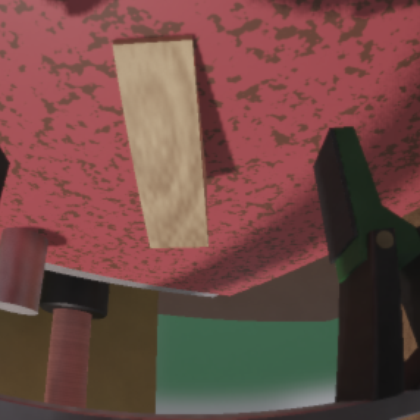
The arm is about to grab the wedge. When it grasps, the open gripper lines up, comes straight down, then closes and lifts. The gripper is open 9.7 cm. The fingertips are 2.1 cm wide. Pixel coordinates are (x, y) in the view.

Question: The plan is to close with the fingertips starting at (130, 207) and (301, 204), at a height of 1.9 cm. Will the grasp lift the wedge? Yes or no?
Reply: Yes
